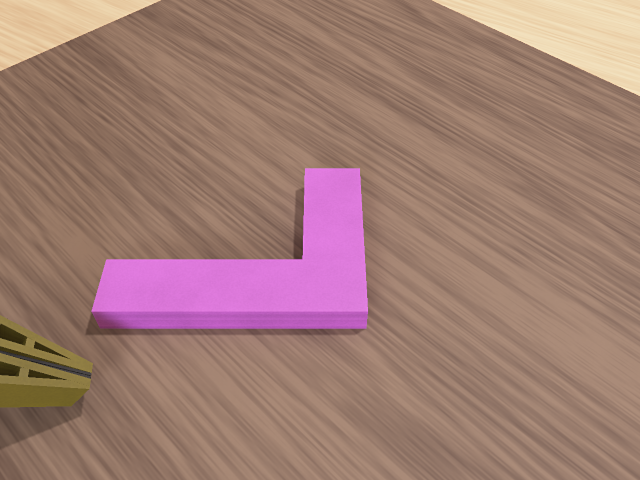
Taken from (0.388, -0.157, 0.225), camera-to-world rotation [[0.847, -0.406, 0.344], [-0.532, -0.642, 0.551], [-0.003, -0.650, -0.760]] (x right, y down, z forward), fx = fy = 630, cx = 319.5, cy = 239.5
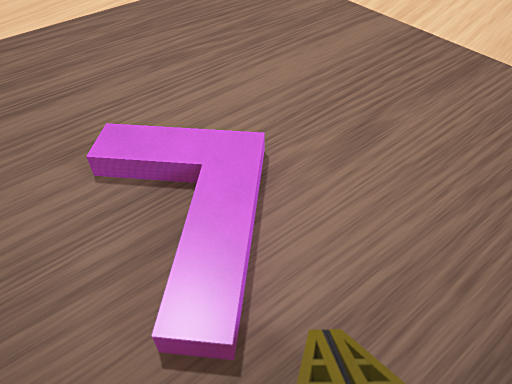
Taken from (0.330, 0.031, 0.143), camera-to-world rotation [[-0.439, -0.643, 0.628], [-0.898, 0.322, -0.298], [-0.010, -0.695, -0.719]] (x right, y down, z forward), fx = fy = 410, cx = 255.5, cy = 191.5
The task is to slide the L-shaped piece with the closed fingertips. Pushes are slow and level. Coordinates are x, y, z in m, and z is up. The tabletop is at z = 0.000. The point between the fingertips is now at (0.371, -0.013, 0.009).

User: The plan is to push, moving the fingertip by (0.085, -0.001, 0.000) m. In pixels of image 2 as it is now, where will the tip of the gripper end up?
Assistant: (227, 186)

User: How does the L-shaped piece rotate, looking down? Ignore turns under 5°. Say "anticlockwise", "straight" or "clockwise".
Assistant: straight

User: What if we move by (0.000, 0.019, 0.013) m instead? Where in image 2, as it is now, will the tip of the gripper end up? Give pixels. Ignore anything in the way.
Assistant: (274, 362)

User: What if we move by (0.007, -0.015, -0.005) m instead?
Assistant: (349, 322)

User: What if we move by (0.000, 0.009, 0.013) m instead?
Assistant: (304, 346)

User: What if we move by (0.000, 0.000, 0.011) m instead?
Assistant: (329, 336)
